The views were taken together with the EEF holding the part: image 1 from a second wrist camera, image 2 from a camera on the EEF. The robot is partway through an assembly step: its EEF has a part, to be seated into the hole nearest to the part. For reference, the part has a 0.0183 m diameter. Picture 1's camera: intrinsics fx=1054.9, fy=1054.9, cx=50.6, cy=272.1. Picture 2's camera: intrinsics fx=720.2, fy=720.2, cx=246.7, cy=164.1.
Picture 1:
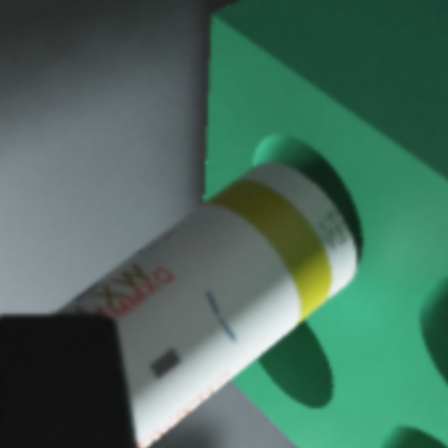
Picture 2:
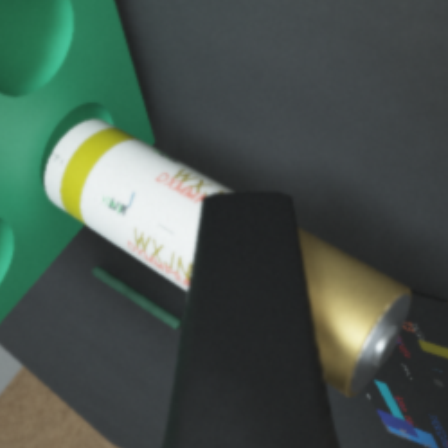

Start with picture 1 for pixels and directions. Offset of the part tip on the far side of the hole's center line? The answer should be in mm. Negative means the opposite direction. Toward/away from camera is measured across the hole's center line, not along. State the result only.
-1.1
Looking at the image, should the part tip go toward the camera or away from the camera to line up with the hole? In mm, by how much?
away, 1.1 mm
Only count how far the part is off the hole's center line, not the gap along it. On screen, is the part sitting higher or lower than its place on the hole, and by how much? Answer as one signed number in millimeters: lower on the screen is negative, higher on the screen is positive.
-1.5 mm
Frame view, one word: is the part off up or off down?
down
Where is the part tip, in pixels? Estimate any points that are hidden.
x=299, y=224
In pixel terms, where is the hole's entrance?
x=304, y=207
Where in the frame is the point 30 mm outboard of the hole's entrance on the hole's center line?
x=110, y=319
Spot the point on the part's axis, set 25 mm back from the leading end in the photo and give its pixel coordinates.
x=150, y=339
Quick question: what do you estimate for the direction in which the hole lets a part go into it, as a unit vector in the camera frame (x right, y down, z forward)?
[0.83, -0.46, 0.31]
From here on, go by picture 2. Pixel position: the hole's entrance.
x=78, y=151
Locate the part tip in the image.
x=82, y=163
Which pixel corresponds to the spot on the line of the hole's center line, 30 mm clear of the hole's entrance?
x=207, y=214
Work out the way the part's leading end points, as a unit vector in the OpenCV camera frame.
[-0.78, -0.41, 0.47]
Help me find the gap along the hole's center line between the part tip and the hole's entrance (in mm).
2.6 mm
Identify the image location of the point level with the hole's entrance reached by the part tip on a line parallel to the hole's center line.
x=72, y=158
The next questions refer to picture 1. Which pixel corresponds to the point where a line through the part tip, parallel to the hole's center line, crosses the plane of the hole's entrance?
x=315, y=214
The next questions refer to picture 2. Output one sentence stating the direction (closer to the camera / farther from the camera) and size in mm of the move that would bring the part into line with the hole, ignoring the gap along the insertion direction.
Move it 0.7 mm farther from the camera.
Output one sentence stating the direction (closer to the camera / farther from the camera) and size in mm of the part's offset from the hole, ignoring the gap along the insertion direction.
The part is 0.7 mm closer to the camera.
